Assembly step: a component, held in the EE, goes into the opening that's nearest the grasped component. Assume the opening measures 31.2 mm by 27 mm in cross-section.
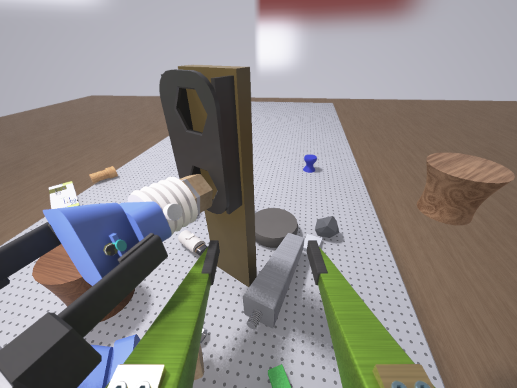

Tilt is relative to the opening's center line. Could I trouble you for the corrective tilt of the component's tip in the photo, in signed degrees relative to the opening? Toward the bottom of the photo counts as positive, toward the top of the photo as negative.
-3°

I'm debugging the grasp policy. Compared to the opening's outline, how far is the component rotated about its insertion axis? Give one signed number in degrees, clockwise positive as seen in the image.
-22°

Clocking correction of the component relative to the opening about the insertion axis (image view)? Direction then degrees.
CW 22 deg

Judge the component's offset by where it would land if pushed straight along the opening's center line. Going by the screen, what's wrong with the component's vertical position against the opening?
It's low

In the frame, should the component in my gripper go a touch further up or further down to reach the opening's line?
up

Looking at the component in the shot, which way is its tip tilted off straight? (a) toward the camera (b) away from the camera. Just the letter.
b

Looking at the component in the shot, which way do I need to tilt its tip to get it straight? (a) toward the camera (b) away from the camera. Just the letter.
a
